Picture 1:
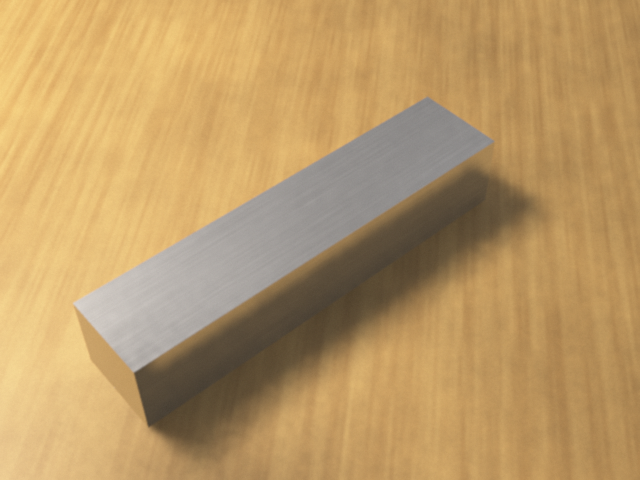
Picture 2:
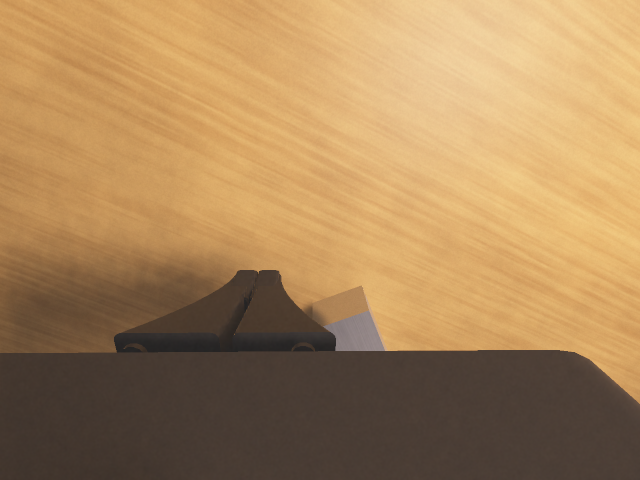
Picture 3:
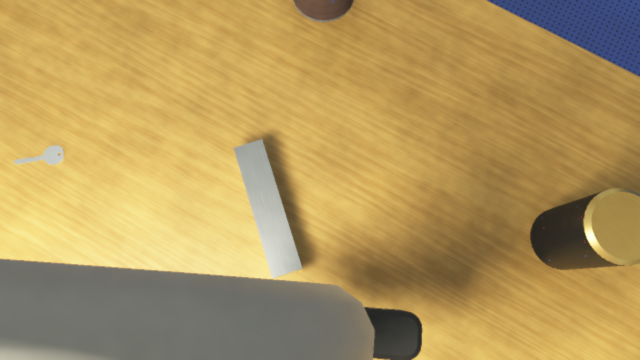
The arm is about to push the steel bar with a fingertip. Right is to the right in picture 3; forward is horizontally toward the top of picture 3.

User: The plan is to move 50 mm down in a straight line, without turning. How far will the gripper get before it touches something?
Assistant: All the way
